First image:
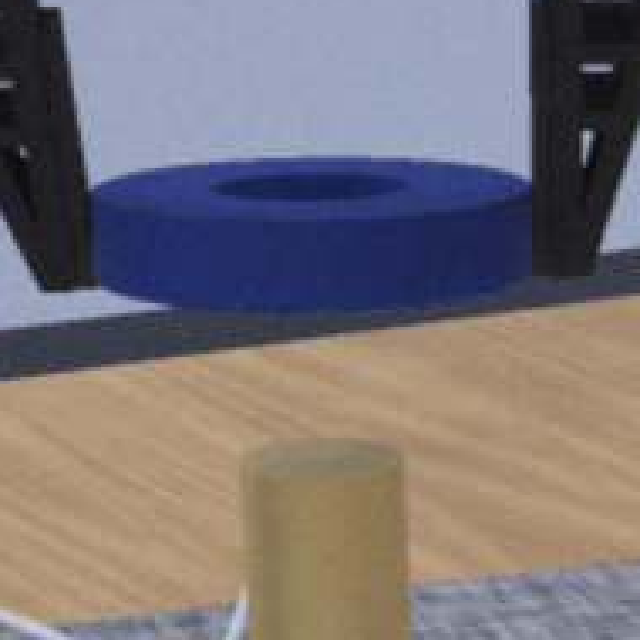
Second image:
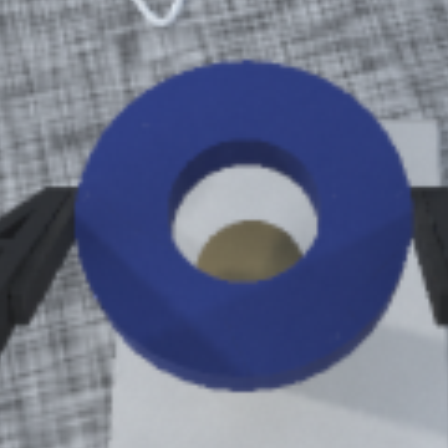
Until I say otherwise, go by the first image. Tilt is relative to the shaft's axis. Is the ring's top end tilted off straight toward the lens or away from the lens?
Away from the lens, 2 degrees.
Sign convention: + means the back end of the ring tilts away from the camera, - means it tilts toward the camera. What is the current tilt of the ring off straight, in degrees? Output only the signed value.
+2
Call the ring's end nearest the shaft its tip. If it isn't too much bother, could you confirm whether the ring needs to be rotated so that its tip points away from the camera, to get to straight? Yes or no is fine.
Yes
